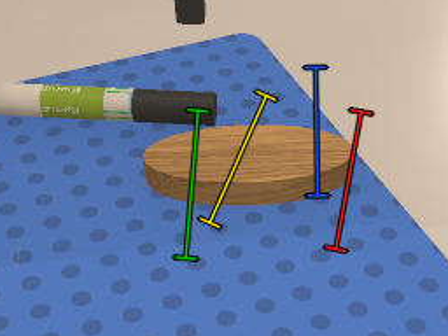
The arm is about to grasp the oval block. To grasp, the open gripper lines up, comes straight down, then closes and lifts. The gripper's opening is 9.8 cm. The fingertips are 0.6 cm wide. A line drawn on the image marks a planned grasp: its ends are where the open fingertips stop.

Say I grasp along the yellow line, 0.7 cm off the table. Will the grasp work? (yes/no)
yes
